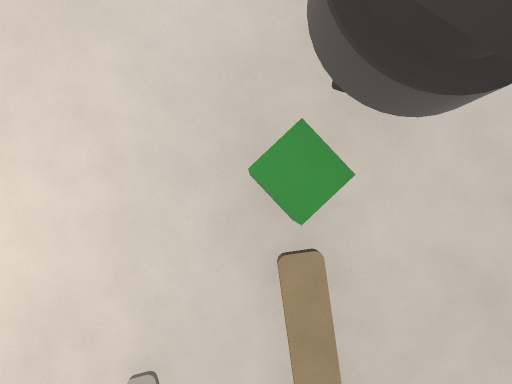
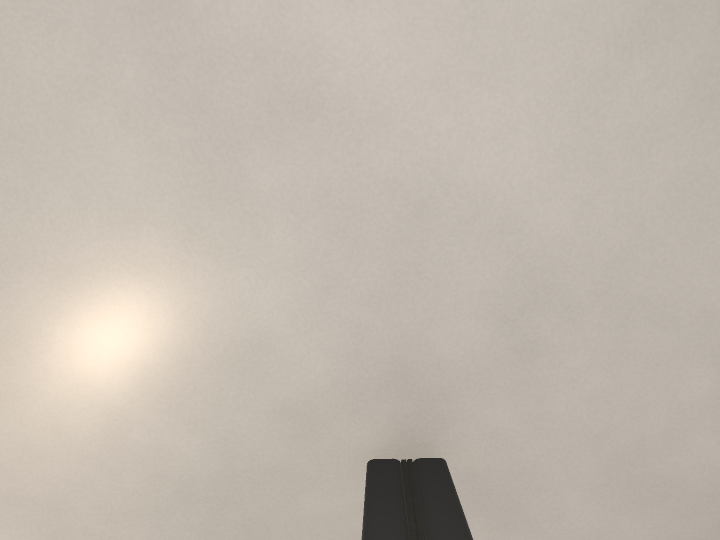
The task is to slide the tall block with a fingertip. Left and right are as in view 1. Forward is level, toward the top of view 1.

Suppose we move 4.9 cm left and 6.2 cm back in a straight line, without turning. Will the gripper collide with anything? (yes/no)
yes
